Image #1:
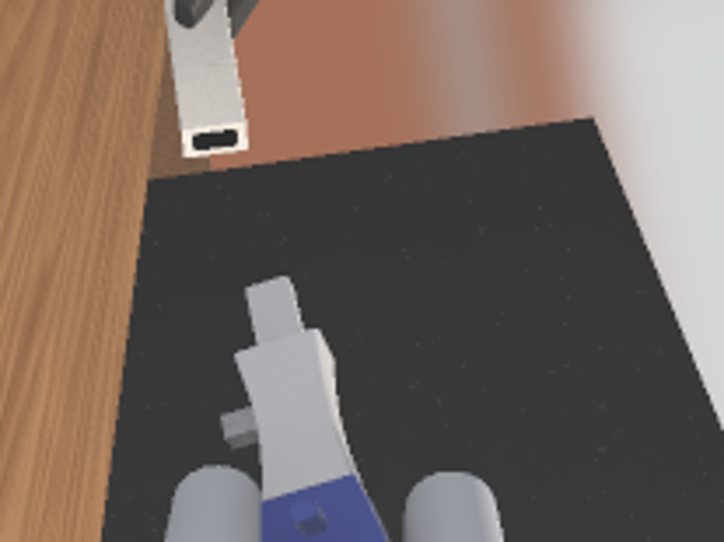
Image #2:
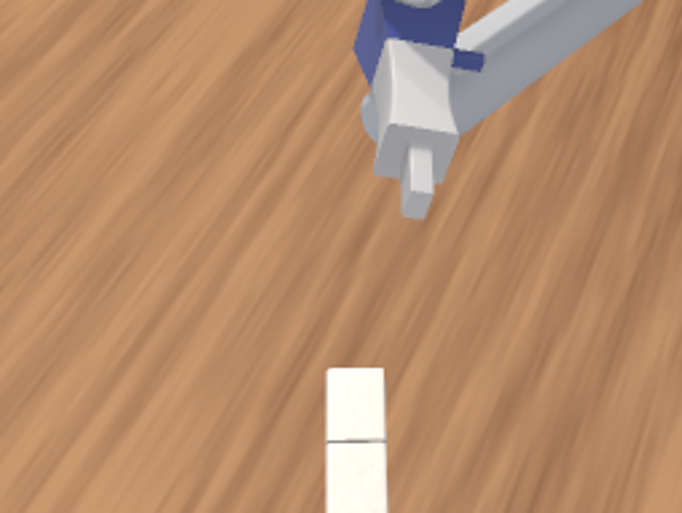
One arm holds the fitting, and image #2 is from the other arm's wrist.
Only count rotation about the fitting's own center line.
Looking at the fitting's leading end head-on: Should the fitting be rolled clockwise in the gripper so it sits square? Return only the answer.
No
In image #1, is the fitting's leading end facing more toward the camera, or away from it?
Away
